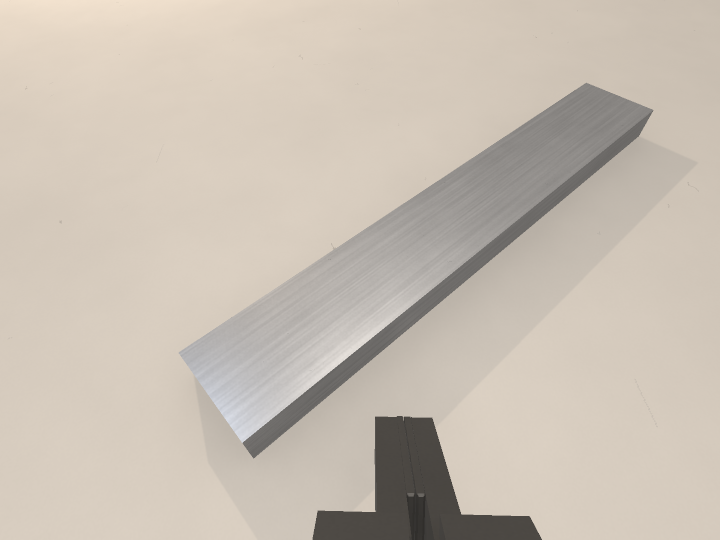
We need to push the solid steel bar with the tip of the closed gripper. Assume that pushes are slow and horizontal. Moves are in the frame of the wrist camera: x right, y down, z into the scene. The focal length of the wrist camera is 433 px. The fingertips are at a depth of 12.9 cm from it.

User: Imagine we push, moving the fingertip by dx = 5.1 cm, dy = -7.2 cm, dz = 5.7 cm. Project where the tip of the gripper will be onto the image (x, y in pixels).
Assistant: (509, 215)

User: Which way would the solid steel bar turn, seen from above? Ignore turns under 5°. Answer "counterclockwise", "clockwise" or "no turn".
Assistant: no turn

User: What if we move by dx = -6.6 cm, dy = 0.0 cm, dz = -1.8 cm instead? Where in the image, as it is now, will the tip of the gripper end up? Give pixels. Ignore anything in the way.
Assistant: (153, 461)

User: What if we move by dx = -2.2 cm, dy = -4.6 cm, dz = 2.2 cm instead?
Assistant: (332, 278)

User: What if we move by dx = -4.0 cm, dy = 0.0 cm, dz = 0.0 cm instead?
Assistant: (268, 435)
